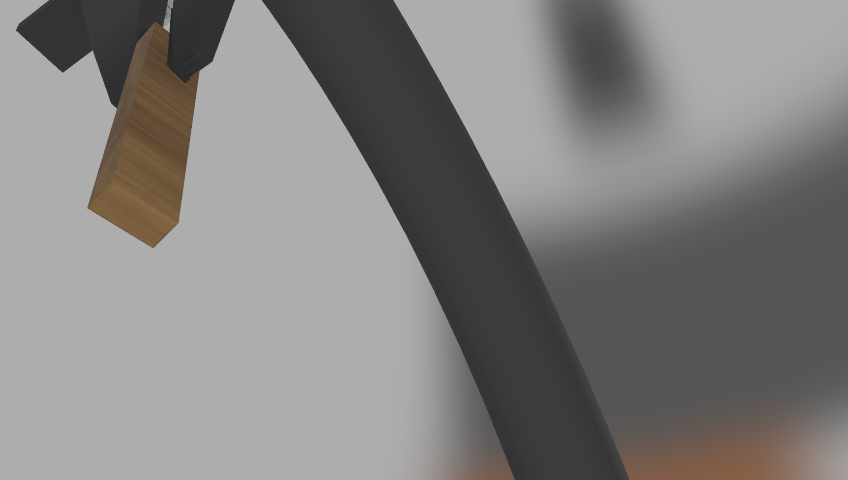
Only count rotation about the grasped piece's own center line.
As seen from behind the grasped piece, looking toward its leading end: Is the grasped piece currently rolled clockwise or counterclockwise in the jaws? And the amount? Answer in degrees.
11° clockwise
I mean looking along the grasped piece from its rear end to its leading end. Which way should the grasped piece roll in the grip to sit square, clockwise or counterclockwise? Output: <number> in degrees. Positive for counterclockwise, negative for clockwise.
11
